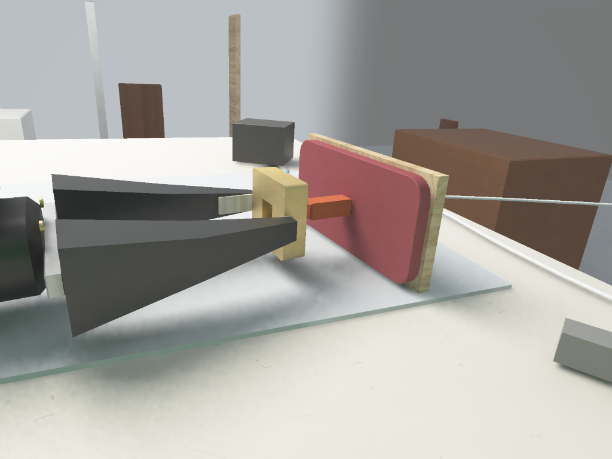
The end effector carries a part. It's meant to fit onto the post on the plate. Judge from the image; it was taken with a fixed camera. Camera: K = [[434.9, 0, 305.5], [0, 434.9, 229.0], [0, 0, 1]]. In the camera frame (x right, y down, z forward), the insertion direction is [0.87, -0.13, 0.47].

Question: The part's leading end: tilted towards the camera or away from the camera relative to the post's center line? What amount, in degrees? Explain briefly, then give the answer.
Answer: Leading end at (288, 210)
10 mm back along its center line: (273, 212)
If it were straight, that would be at (273, 211)
The difference has a component of 0.0 px away from the camera
At about 0.72 px/mm, that's 0.0 / 0.72 = 0.0 mm
Its rear end leans asin(0.0 / 10) = 0° that way
So: 0°
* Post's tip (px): (306, 209)
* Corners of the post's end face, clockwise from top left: (303, 201), (310, 205), (309, 218), (302, 214)
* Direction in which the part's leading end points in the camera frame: [0.87, -0.14, 0.47]
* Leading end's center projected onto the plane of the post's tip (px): (306, 207)
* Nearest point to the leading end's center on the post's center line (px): (289, 211)
